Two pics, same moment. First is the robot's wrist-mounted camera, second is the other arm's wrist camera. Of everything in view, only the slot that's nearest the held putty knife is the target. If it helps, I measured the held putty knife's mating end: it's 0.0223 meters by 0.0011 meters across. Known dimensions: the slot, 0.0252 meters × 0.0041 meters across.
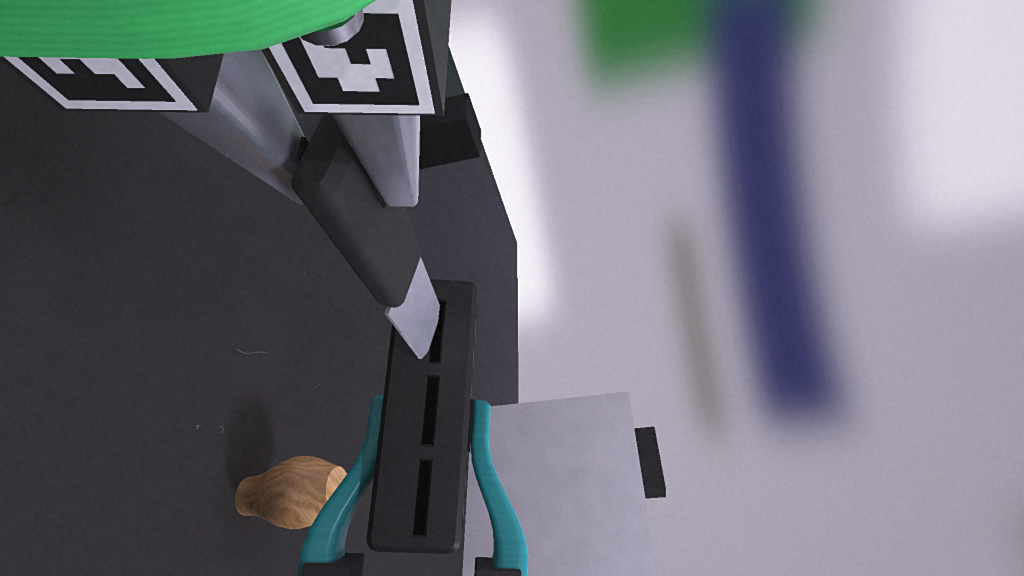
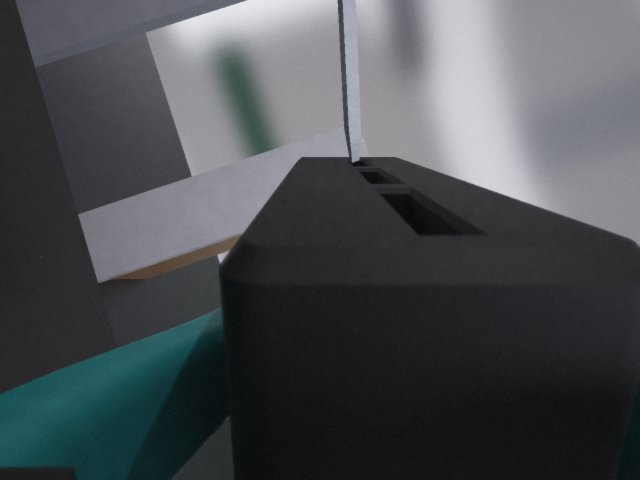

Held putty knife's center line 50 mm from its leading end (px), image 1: (410,295)
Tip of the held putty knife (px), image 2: (354,161)

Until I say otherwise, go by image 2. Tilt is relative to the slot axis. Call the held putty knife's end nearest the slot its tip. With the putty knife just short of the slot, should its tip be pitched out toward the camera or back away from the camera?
Back away from the camera

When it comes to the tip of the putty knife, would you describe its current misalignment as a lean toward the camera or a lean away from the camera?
Toward
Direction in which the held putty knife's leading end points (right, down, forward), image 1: [-0.01, 0.34, 0.94]

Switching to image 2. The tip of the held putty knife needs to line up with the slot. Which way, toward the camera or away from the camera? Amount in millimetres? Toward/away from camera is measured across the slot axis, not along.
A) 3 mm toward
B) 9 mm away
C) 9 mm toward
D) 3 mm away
D

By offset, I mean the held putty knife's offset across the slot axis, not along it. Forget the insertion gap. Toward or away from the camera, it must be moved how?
Away from the camera

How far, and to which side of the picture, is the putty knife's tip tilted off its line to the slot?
4° to the right

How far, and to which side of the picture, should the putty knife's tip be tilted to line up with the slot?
4° to the left
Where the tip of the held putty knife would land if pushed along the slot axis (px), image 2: (354,162)

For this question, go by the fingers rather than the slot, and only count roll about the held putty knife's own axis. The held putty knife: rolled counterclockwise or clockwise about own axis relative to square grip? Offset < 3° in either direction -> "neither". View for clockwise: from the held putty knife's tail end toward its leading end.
Clockwise
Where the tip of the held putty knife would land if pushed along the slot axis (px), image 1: (432,336)
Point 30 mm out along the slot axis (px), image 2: (363,37)
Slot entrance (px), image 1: (436,330)

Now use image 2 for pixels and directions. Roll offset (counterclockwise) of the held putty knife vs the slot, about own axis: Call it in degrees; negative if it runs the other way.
-13

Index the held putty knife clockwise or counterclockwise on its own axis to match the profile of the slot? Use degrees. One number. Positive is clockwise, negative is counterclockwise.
-13
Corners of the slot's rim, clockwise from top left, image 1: (434,300), (444,301), (439,362), (428,361)
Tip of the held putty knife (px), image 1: (432,336)
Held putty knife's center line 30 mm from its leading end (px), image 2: (349,35)
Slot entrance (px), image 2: (359,161)

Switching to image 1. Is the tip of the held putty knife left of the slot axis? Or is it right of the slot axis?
Left

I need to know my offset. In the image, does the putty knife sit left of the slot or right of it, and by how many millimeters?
Left of it, 2 mm
